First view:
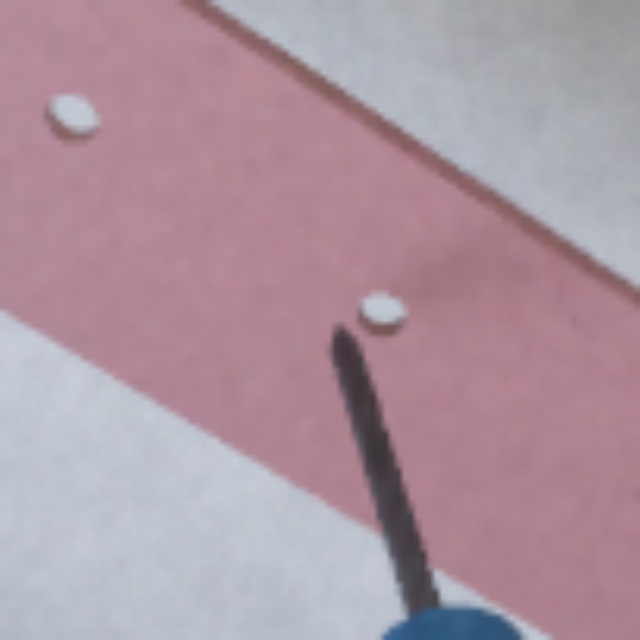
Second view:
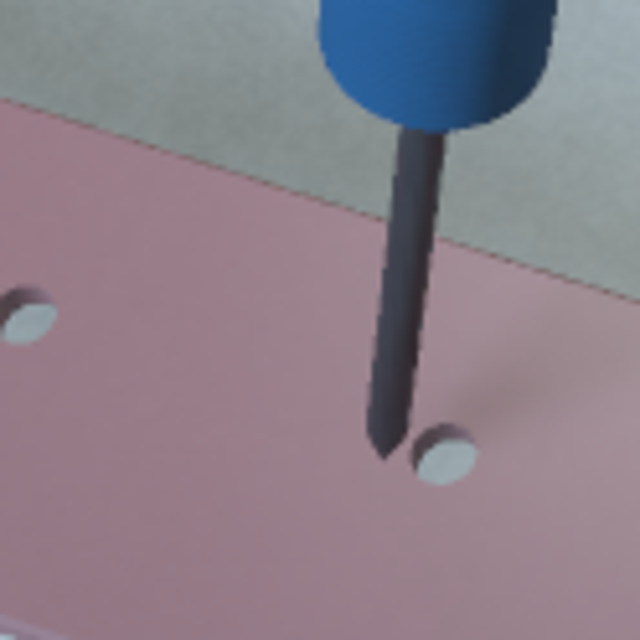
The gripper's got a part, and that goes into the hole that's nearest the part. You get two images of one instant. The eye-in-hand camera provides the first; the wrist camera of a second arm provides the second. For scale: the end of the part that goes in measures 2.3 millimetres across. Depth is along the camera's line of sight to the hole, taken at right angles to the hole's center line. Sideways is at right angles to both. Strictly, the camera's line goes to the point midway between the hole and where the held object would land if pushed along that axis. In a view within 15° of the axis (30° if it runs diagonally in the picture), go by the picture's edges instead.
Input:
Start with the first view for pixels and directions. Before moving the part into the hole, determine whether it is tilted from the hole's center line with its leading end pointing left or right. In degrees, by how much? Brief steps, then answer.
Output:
Leading end at (338, 325)
30 mm back along its center line: (412, 572)
If it were straight, that would be at (283, 578)
The difference has a component of 125.7 px right
At about 16.13 px/mm, that's 125.7 / 16.13 = 7.8 mm
Its back end leans asin(7.8 / 30) = 15° that way, so its leading end points left
Answer: 15 deg left
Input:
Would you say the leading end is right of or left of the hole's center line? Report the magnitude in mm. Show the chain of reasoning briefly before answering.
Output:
Leading end at (338, 325), hole at (381, 316)
Gap along the axis ≈ 1.3 mm
Pushed straight in, it lands at (340, 315)
Its miss has a component of 40.9 px left
Scale that way ≈ 13.7 px/mm
Offset = 40.9 / 13.7 = 3.0 mm
Answer: 3.0 mm left
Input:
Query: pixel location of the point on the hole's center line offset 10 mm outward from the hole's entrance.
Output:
(367, 390)
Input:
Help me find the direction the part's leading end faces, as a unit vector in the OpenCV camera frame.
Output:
[-0.23, -0.57, 0.79]
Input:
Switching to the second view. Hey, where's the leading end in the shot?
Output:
(383, 458)
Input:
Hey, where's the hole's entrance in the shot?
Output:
(443, 453)
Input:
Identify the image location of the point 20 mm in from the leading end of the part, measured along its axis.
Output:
(406, 265)
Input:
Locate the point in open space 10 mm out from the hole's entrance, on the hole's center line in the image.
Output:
(406, 371)
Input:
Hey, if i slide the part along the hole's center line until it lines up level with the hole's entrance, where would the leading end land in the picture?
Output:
(388, 469)
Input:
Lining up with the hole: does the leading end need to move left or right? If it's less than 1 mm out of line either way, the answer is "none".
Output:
Right
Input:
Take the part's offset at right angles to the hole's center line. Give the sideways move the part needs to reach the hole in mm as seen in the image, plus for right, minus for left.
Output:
+3.0 mm
